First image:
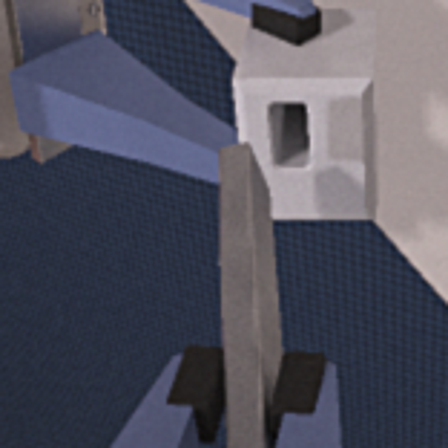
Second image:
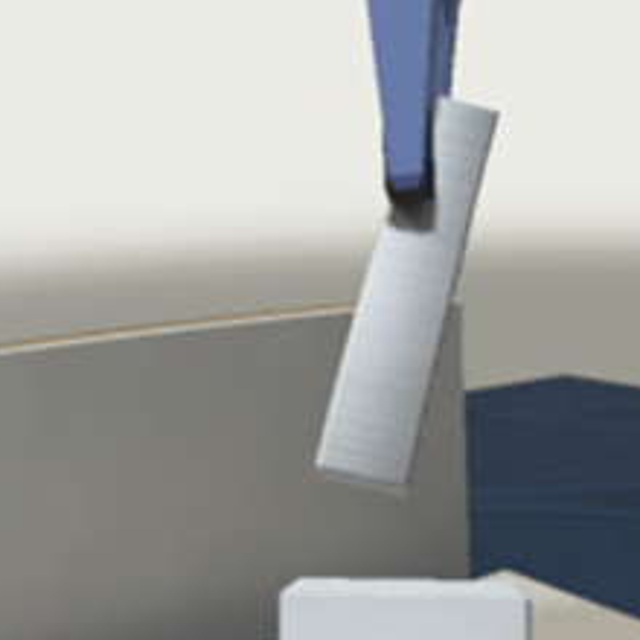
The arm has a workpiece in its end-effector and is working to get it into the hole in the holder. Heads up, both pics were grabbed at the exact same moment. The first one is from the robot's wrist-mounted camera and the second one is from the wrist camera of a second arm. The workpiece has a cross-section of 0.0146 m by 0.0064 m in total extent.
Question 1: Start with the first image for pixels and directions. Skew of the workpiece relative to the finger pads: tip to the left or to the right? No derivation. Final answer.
Left

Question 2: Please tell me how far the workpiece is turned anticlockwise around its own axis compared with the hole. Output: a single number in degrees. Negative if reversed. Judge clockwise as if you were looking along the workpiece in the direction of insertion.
12

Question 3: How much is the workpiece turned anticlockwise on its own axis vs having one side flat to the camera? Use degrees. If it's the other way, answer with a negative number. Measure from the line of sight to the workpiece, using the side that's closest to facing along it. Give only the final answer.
17

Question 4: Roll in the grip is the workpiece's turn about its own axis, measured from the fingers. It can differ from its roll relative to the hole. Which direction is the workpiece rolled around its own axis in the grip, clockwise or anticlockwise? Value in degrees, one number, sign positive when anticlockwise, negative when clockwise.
11

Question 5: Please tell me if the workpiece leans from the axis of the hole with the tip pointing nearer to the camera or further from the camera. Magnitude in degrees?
Nearer, 8 degrees

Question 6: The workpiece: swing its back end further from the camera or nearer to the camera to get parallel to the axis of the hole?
Nearer

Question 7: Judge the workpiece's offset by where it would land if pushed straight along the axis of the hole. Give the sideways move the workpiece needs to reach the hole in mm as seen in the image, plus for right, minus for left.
+7.8 mm

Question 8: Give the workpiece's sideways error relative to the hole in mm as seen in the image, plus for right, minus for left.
-7.8 mm

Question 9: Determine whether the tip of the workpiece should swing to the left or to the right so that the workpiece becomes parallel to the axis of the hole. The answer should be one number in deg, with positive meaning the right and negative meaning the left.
10

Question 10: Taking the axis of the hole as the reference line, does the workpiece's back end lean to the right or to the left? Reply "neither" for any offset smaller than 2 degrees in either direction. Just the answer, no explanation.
Right
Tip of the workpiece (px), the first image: [244, 170]
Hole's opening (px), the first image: [290, 137]
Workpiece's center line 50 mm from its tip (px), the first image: [256, 385]
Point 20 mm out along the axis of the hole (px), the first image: [281, 193]
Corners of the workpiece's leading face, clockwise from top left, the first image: [217, 147], [248, 139], [271, 191], [241, 199]
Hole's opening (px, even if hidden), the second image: [379, 583]
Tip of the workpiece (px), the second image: [360, 482]
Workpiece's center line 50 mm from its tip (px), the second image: [432, 202]
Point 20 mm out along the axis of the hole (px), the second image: [382, 457]
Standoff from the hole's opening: 14.7 mm
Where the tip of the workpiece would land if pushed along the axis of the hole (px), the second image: [358, 580]
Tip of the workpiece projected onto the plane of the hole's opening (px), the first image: [253, 130]
